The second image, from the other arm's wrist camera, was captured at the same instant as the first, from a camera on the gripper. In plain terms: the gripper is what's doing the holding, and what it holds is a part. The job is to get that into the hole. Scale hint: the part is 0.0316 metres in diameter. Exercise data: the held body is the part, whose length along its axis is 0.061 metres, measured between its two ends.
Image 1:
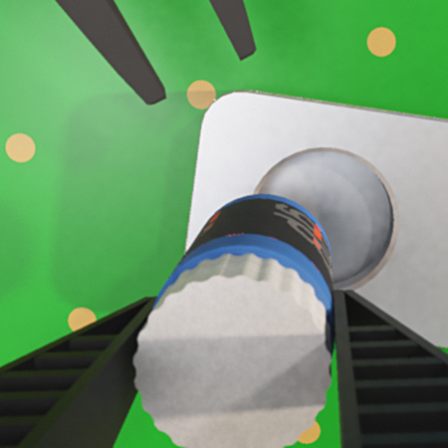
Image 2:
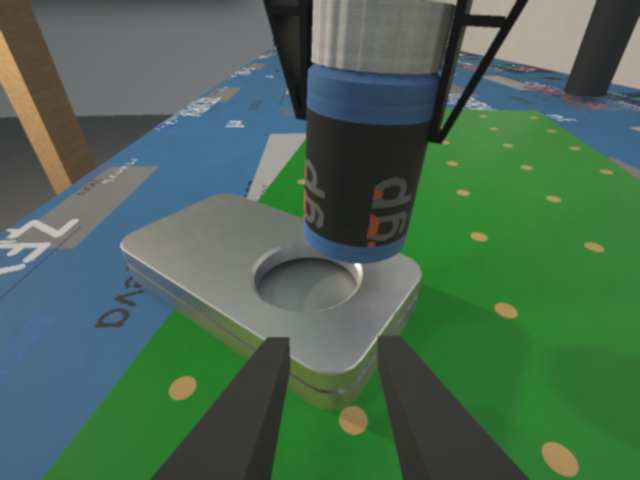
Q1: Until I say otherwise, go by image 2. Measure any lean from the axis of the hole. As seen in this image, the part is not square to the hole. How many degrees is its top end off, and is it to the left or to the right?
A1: 4 degrees, to the right

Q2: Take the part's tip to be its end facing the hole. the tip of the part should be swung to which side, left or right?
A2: right

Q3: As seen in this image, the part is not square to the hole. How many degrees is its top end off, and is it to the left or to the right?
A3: 4 degrees, to the right

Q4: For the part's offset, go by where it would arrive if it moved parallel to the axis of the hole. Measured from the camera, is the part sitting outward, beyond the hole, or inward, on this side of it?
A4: Inward

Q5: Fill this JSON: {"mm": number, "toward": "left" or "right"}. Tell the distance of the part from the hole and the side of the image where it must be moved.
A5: {"mm": 15.6, "toward": "left"}

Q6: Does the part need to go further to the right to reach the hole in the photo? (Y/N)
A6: N

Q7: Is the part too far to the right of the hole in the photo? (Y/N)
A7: Y
